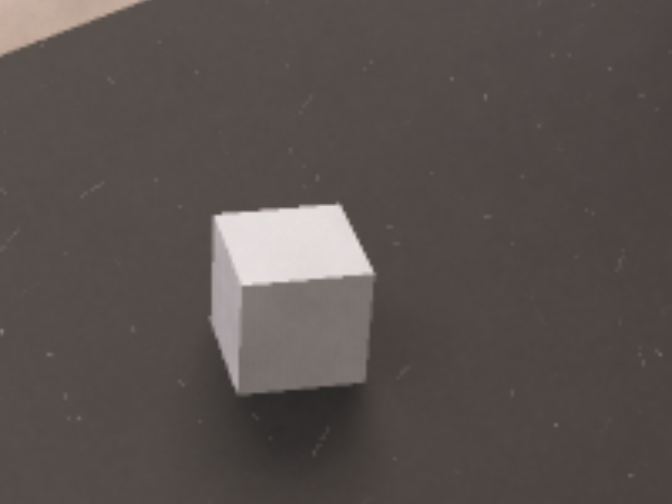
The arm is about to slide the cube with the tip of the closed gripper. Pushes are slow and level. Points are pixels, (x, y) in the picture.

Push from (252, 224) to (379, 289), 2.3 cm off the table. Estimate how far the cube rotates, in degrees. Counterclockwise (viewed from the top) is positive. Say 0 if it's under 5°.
-45

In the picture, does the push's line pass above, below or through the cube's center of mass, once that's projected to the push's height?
Above it

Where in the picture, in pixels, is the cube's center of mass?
(289, 298)

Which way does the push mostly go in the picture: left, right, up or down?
right
